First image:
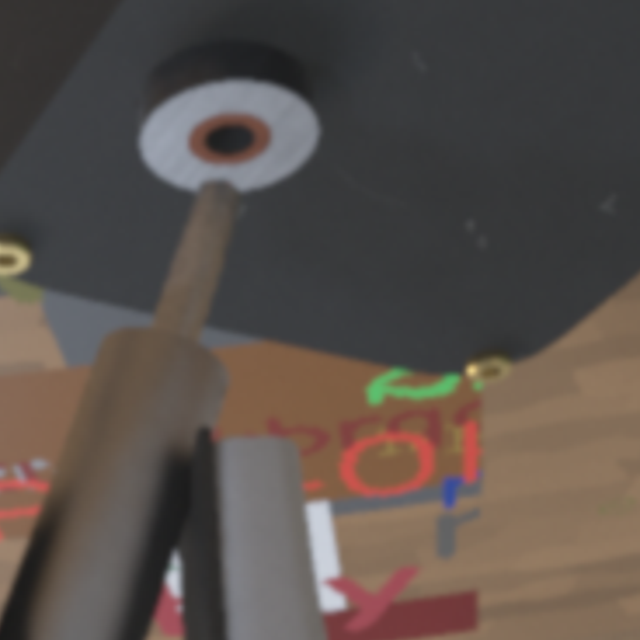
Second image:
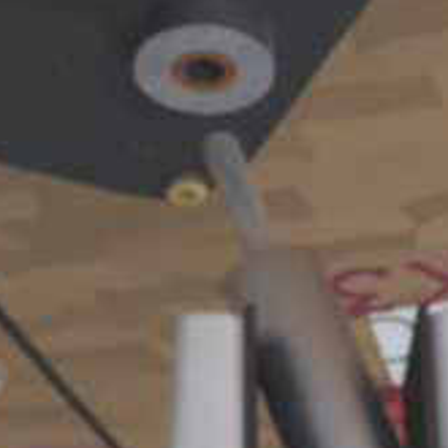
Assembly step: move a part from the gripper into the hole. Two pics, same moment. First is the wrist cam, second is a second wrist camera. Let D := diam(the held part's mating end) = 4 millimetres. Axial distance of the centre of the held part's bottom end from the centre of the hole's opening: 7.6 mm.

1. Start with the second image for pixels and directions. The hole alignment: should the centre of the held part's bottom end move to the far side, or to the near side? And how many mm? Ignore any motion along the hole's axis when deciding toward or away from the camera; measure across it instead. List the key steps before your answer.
The second image: tip at [217, 141], hole at [204, 71]
The first image: tip at [222, 189], hole at [229, 139]
Let g be the gap along the axis, d the offset away from the second image's camera, and s the offset to the right in the second image
s ≈ 1.7 mm
In the second image it looks 7.6 mm out along the axis: 0.78 g + 0.62 d = 7.6
In the first image it looks 4.1 mm out along the axis: 0.79 g - 0.6 d - 0.14 s = 4.1
Solving: g = 7.6 mm, d = 2.7 mm
Answer: near side, 2.7 mm
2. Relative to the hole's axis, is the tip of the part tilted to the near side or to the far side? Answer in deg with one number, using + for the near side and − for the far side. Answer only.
-2
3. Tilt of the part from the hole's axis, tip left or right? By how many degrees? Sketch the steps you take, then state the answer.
Tip at [217, 141]
30 mm back along its center line: [310, 372]
If it were straight, that would be at [210, 389]
The difference has a component of 99.7 px right
At about 10.25 px/mm, that's 99.7 / 10.25 = 9.7 mm
Its back end leans asin(9.7 / 30) = 19° that way, so its tip points left
Answer: left, 19 degrees
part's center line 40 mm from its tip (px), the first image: [78, 613]
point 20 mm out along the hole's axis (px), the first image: [249, 331]
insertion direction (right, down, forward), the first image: [0.00, -0.74, 0.67]
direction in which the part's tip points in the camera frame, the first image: [0.33, -0.72, 0.62]
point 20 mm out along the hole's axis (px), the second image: [198, 222]
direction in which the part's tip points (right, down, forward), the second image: [-0.33, -0.69, 0.64]
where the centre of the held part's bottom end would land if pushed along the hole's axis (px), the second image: [219, 86]
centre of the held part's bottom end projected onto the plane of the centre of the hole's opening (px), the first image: [215, 119]
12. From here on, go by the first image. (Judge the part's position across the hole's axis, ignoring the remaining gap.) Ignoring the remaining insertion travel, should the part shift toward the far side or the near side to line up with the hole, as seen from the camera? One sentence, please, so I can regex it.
It should shift toward the far side.
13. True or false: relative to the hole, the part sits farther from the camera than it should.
False
